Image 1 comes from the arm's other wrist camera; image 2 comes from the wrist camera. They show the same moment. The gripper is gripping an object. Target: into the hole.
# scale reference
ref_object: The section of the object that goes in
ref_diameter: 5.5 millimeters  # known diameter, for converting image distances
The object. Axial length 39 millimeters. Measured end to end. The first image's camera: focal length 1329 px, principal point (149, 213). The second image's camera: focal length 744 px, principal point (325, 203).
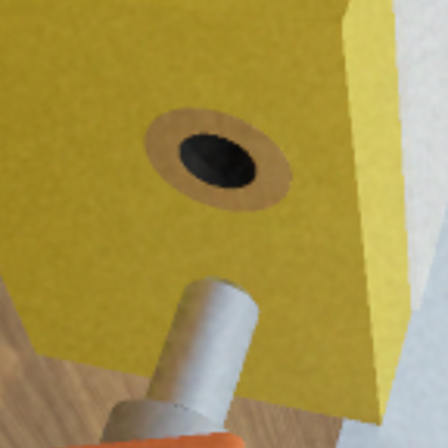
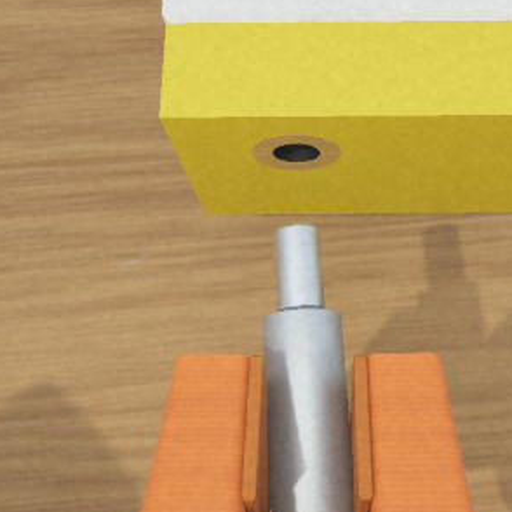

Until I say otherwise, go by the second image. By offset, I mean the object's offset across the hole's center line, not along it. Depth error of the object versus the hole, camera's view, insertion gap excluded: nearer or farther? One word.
nearer

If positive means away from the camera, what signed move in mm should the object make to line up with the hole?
+4.1 mm

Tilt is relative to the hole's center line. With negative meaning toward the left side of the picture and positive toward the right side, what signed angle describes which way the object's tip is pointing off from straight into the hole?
-4°

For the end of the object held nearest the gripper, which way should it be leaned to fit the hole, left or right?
left
